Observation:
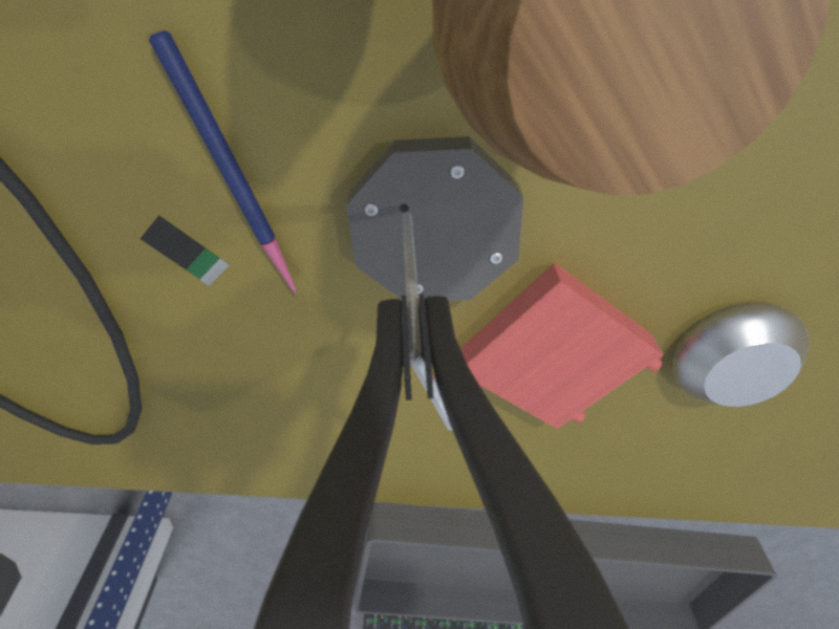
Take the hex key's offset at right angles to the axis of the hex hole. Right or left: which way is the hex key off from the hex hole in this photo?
It's off to the right.
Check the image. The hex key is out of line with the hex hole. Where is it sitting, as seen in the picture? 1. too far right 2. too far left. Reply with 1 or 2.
1
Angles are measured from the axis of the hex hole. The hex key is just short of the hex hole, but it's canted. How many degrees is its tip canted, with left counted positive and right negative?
+3.0°
